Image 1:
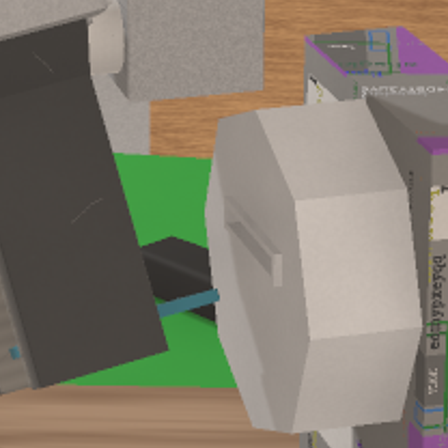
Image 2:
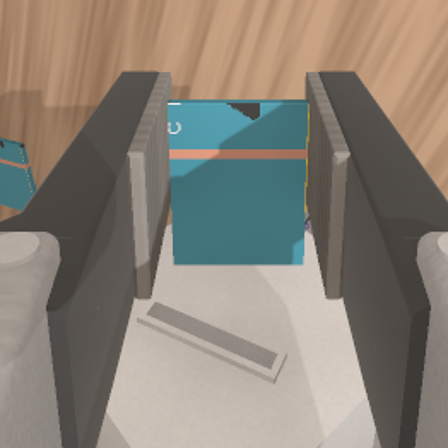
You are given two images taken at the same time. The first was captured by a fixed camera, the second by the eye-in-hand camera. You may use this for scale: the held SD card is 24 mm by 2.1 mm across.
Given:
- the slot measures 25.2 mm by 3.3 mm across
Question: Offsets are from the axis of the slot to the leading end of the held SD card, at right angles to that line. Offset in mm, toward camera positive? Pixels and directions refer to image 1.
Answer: -4.7 mm
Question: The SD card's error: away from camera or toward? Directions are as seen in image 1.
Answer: Away from the camera.
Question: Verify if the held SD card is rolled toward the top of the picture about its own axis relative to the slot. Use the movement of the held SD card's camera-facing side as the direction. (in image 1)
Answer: yes
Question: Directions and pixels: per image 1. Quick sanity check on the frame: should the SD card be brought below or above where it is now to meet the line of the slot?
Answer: Above
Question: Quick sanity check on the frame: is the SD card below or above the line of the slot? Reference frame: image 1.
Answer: Below
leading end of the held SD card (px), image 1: (200, 298)
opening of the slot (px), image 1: (248, 240)
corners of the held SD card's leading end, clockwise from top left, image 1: (180, 297), (217, 288), (220, 300), (184, 309)
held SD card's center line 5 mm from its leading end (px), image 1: (173, 306)
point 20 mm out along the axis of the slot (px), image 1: (134, 253)
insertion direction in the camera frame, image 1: [0.98, -0.10, 0.16]
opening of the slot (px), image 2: (209, 333)
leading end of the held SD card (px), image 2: (238, 262)
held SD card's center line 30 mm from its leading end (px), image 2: (238, 112)
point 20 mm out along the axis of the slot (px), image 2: (207, 249)
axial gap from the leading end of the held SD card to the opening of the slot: 0.82 cm
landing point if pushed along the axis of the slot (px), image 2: (238, 294)
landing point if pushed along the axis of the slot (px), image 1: (246, 293)
